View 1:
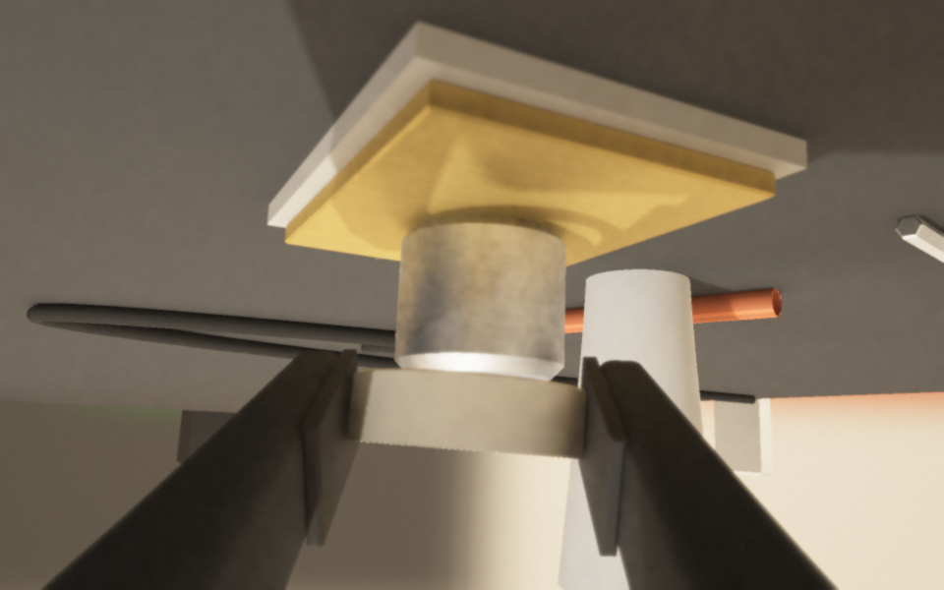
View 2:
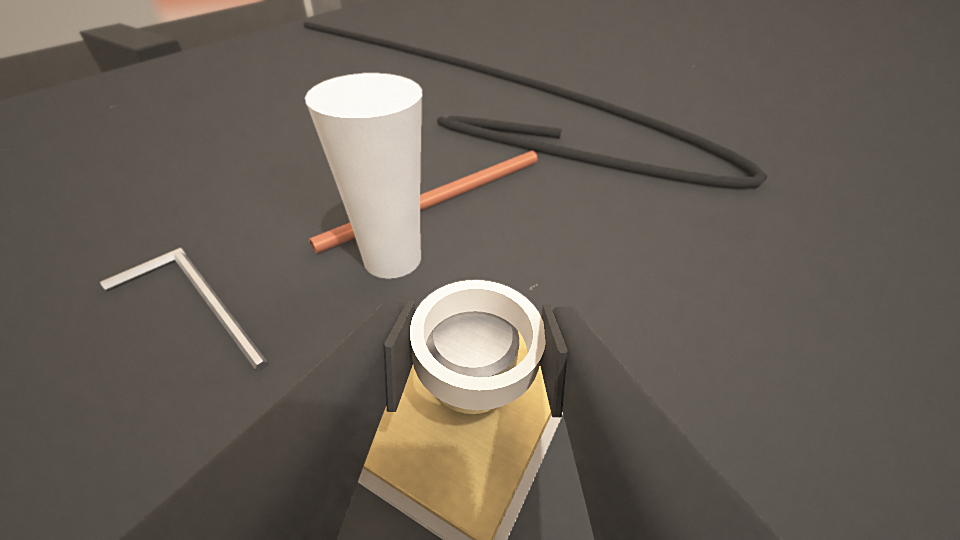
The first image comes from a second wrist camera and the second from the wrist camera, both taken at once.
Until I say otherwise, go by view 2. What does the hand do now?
Swing the gripped ring's rear end 2° left, pivoting on its leading end. Move the gripped ring 1 mm left and 7 mm away from the camera. Then slide it straight on.
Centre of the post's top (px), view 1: (478, 377)
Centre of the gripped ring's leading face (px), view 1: (470, 383)
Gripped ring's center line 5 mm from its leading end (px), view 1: (467, 419)
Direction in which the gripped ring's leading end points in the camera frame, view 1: [0.08, -0.98, 0.20]
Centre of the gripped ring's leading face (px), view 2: (476, 350)
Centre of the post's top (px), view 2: (472, 333)
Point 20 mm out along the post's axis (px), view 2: (473, 281)
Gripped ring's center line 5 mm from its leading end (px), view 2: (477, 339)
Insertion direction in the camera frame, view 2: [-0.02, 0.72, 0.69]
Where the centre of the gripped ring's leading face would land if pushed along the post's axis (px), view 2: (476, 354)
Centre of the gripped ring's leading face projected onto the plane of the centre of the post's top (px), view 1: (470, 373)

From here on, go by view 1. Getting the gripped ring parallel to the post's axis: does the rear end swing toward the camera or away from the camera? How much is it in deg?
Away, 1°

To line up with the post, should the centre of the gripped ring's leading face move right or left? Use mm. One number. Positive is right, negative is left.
1

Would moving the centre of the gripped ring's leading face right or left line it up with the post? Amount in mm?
Right, 1 mm
